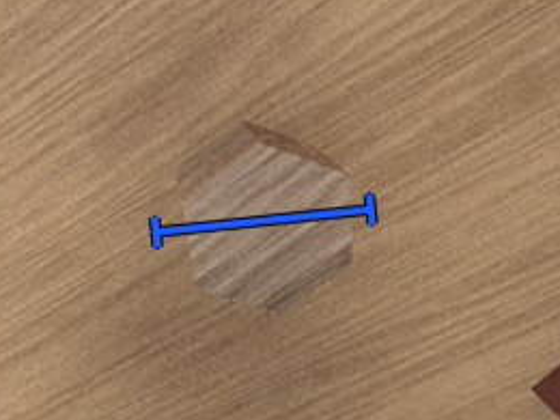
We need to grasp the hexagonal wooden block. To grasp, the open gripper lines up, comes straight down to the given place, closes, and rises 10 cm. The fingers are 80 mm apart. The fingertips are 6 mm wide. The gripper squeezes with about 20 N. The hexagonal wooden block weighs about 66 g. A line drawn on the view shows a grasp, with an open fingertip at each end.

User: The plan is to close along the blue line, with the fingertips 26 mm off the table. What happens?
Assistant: It's held firmly, and lifts cleanly.
